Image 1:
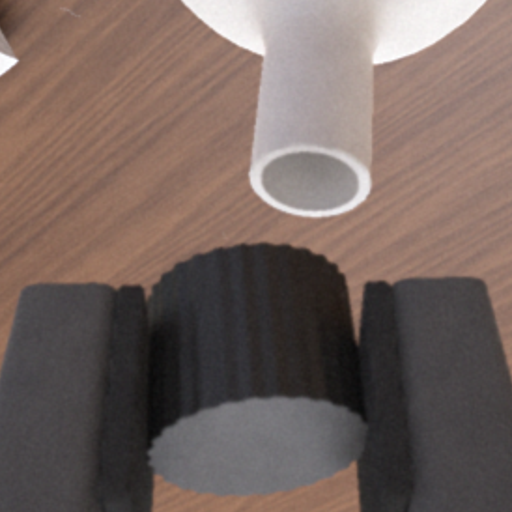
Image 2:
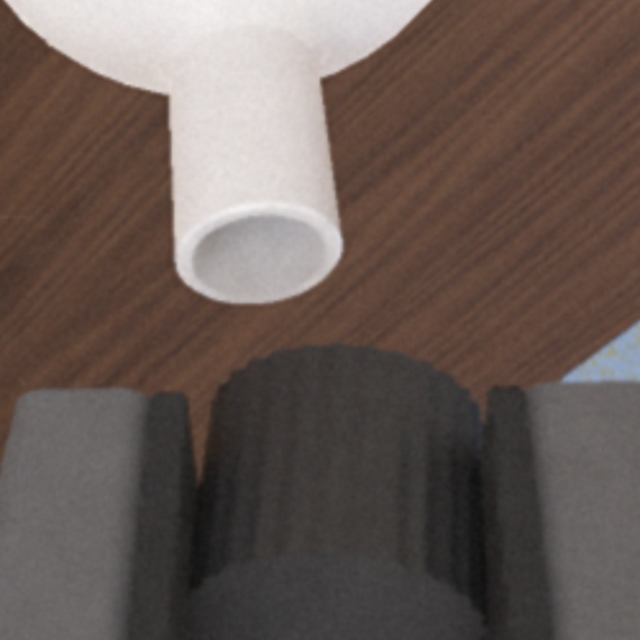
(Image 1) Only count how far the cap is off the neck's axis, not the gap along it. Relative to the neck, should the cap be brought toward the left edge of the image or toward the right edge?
It should be brought toward the right edge.

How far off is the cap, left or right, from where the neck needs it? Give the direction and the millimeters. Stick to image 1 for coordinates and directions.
5 mm left

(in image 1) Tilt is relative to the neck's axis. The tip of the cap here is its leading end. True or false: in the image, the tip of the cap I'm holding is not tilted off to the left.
False

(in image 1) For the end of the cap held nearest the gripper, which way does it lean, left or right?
right

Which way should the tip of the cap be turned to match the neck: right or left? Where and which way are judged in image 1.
Right
